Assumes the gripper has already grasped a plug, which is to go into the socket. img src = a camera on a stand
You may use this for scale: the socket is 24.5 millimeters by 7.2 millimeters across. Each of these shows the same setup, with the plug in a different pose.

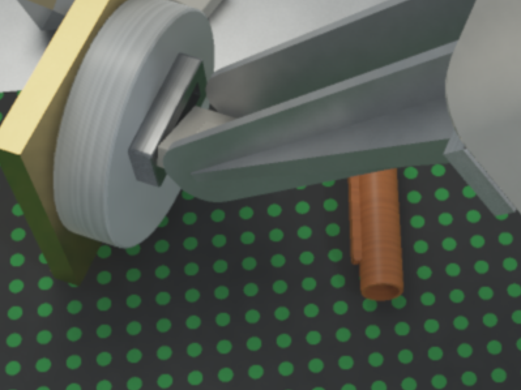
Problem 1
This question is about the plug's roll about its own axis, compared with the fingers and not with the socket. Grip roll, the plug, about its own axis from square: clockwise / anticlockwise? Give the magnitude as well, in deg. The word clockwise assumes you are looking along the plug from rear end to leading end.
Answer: clockwise, 19 deg
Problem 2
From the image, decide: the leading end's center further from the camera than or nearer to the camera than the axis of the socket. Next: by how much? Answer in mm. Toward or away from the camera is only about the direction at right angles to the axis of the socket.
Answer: nearer, 2 mm
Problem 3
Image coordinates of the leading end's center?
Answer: (175, 135)
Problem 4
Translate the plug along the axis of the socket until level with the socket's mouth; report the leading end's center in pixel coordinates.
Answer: (175, 134)

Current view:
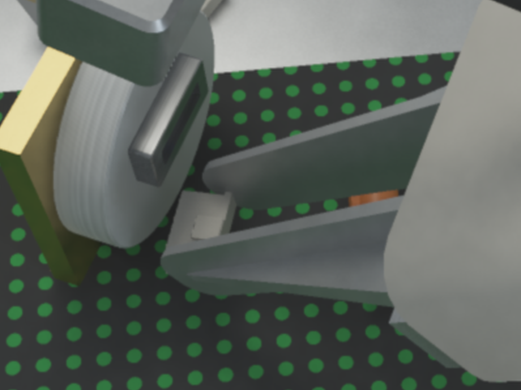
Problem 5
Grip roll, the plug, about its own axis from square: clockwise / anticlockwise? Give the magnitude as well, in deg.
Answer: 0 deg
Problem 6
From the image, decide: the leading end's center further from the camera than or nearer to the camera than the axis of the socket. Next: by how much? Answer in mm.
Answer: further, 17 mm
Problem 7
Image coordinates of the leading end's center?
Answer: (174, 231)
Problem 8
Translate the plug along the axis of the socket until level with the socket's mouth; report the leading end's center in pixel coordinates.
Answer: (166, 229)

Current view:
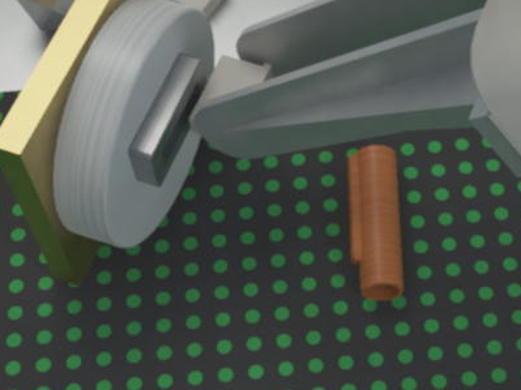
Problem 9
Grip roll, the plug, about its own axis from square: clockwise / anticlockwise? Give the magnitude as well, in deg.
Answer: anticlockwise, 3 deg
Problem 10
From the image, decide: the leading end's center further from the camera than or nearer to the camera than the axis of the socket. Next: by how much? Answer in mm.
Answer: further, 10 mm
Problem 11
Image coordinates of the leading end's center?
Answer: (206, 92)
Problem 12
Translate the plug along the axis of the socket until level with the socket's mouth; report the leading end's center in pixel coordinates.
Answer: (202, 91)
